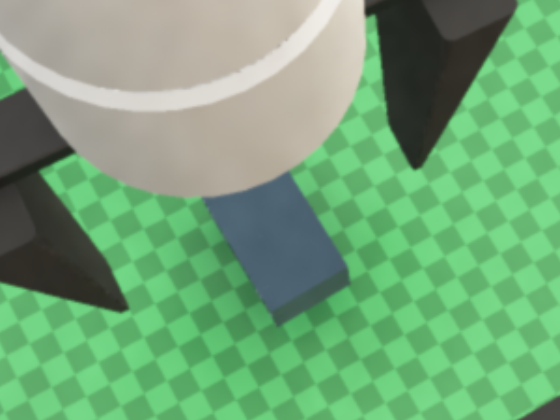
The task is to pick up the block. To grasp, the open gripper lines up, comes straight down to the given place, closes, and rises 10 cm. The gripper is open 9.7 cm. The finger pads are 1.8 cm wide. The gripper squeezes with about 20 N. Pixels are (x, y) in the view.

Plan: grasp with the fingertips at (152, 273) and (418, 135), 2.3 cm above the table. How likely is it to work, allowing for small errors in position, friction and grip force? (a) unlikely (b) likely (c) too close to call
c
